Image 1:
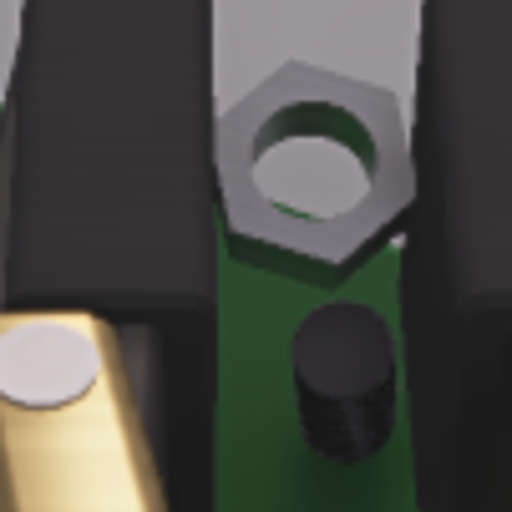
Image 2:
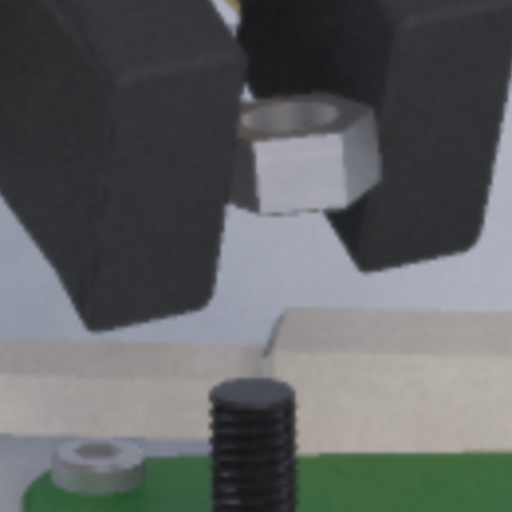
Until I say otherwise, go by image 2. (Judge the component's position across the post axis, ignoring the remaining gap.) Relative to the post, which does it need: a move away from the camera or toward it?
away
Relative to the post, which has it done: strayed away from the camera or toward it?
toward
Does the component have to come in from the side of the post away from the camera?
No
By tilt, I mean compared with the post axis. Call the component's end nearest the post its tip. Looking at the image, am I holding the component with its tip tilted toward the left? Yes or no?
No
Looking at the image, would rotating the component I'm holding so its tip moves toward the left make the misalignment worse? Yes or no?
No
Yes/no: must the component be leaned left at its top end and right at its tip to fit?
no
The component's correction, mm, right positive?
-3.0 mm
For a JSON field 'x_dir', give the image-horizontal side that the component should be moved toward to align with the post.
left
